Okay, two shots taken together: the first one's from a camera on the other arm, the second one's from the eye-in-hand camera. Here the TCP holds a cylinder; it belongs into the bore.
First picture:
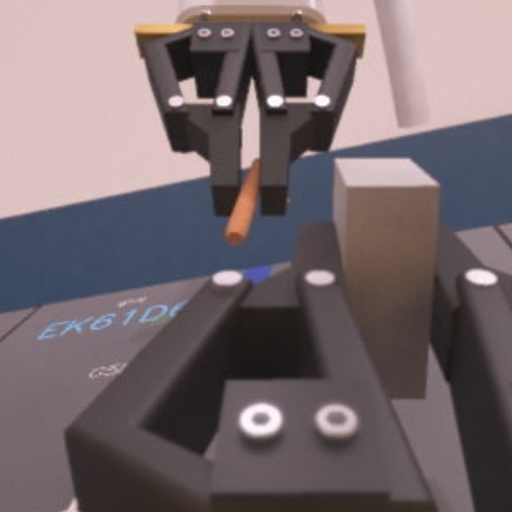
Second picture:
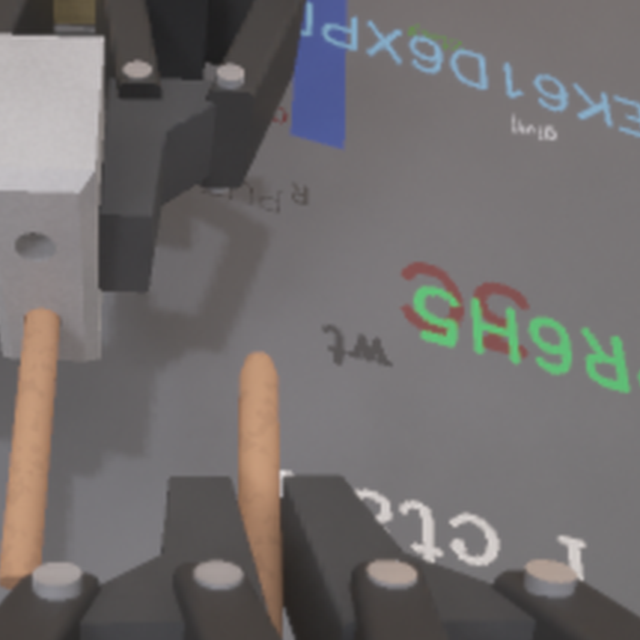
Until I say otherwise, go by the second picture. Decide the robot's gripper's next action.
Tilt the cylinder's tail end 2.6° right and 5.9° farther from the camera, pivoting on its leading end. Move the cylinder 32.2 mm left and 10.5 mm closer to the camera. Then slide it straight in.
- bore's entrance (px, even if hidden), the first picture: (370, 212)
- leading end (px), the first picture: (234, 238)
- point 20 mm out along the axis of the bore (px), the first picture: (359, 192)
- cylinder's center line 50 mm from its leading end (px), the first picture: (255, 177)
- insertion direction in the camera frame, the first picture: [0.00, 0.26, -0.97]
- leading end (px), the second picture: (258, 361)
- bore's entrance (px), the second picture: (35, 247)
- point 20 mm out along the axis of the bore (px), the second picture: (23, 363)
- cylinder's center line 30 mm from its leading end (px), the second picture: (259, 539)
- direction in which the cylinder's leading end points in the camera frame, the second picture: [0.07, -0.81, 0.59]
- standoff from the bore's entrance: 11.3 mm
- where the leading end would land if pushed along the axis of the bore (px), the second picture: (255, 299)
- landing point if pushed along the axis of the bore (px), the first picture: (229, 254)
